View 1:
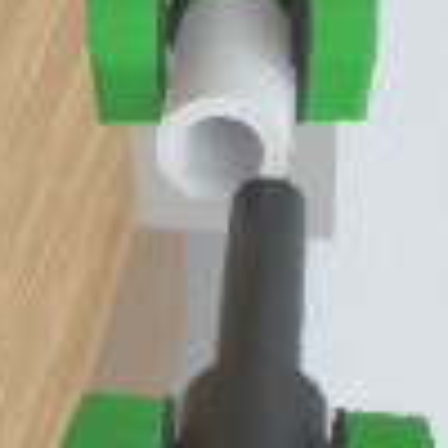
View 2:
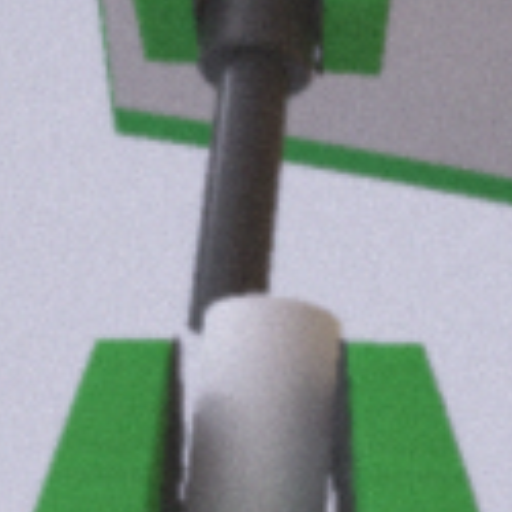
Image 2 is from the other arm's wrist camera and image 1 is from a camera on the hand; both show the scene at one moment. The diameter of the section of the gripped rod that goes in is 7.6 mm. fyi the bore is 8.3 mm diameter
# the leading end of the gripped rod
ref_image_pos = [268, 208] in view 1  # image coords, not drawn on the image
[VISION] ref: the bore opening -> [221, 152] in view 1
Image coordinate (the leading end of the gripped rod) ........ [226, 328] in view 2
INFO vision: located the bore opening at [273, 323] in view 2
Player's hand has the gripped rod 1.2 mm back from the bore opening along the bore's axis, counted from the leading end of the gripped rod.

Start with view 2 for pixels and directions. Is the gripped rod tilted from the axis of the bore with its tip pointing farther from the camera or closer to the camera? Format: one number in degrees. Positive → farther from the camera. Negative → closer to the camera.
1
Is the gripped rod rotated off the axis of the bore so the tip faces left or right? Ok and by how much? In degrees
0 deg
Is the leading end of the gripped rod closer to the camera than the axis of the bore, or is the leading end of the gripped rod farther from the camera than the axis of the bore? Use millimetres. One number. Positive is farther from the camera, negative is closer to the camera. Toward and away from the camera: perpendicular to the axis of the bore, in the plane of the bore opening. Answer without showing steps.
5.8
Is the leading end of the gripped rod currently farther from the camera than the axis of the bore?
yes
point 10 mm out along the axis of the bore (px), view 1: [214, 214]
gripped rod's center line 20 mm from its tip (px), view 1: [259, 342]
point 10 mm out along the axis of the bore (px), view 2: [283, 224]
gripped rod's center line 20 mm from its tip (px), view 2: [246, 144]
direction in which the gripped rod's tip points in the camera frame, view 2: [-0.10, 0.95, -0.28]
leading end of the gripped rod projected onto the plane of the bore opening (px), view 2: [224, 340]
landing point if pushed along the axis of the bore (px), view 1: [269, 200]
